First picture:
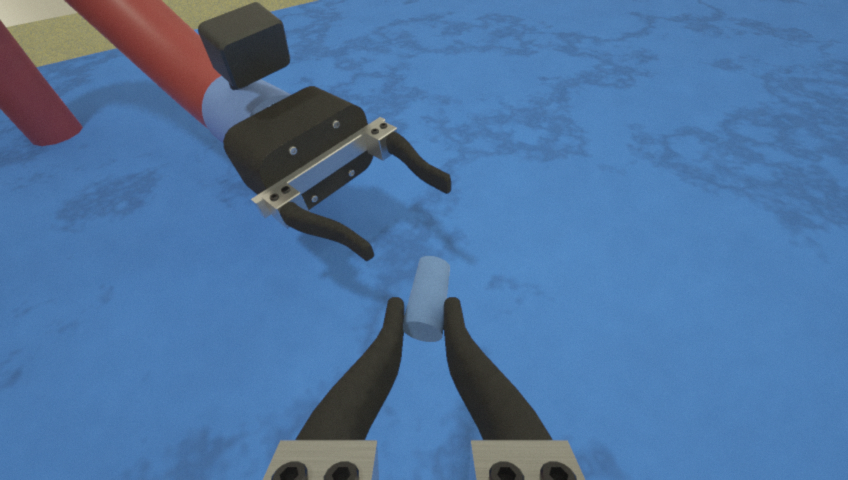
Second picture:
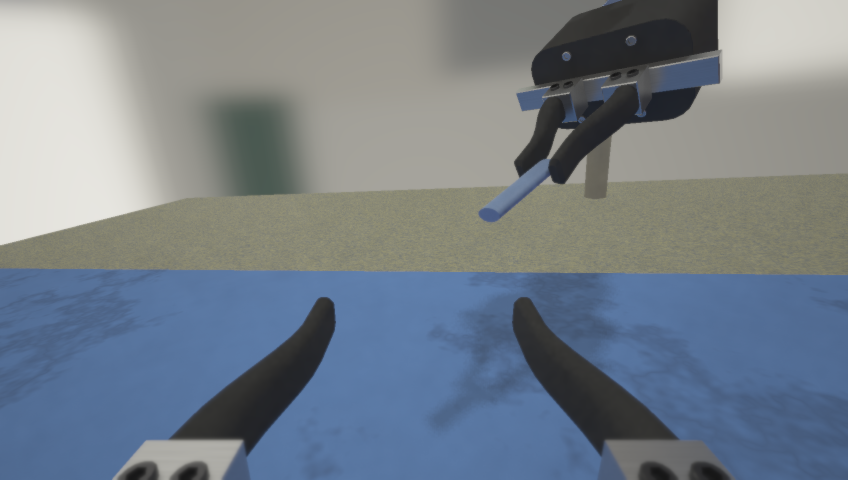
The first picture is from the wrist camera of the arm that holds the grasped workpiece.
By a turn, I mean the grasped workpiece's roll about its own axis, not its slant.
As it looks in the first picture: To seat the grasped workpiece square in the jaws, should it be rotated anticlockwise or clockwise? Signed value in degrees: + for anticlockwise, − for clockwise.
14
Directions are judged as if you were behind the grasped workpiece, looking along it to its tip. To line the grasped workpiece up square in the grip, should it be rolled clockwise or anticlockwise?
Anticlockwise
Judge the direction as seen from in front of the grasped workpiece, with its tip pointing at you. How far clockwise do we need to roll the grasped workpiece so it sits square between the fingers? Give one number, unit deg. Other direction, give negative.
14
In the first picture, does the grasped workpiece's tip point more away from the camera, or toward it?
Away
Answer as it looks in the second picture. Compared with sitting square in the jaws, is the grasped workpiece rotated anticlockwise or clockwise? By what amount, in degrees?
14° anticlockwise
